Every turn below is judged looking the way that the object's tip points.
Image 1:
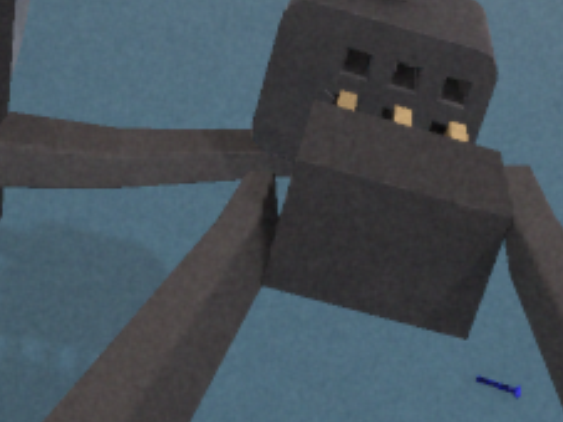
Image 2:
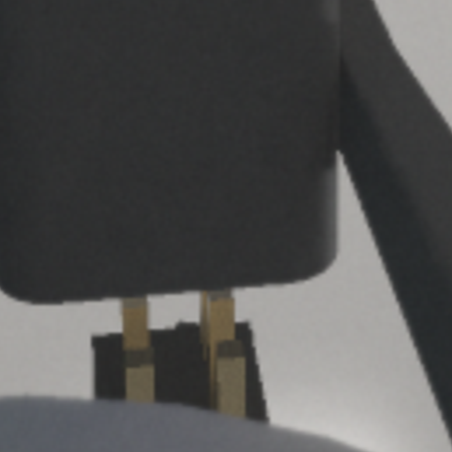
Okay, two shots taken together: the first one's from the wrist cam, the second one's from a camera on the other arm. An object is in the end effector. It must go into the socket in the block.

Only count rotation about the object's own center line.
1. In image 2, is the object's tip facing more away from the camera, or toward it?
toward

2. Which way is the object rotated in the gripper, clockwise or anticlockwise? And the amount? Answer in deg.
clockwise, 18°
